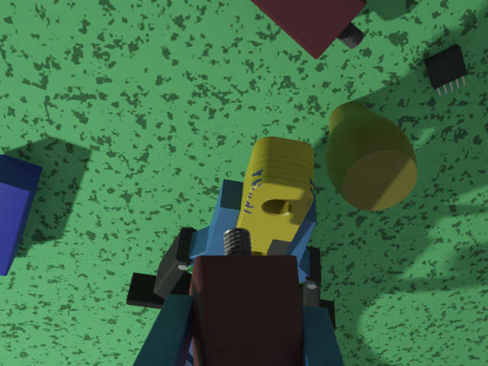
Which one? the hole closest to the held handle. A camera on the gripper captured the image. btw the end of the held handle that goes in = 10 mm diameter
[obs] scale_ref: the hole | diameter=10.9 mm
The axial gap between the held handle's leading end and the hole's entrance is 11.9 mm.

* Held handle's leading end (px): (236, 233)
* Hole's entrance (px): (277, 208)
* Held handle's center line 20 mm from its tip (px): (240, 285)
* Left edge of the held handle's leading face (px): (223, 234)
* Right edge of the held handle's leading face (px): (249, 232)
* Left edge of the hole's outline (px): (263, 206)
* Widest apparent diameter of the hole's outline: 29 px
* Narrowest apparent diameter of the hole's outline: 15 px
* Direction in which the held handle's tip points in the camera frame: [-0.09, -0.82, 0.56]
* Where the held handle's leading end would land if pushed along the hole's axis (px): (239, 206)
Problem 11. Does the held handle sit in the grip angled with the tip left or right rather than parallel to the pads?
Left
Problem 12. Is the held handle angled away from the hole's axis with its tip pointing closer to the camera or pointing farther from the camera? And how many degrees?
1° closer
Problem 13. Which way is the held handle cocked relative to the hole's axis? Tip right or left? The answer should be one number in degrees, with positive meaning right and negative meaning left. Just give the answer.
-9
